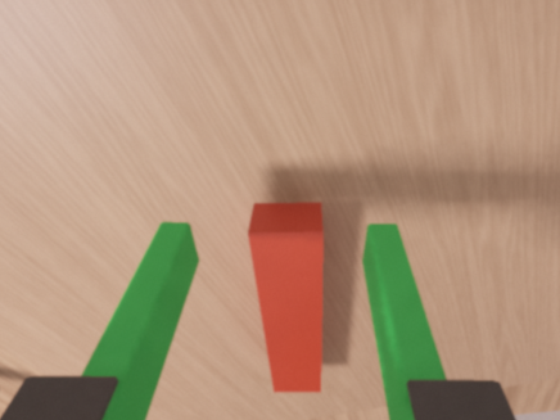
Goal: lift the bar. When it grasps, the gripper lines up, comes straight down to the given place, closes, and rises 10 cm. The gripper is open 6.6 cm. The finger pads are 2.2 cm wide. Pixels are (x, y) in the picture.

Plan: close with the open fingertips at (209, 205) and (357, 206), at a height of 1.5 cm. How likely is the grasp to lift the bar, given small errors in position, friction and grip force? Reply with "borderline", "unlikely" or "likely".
borderline
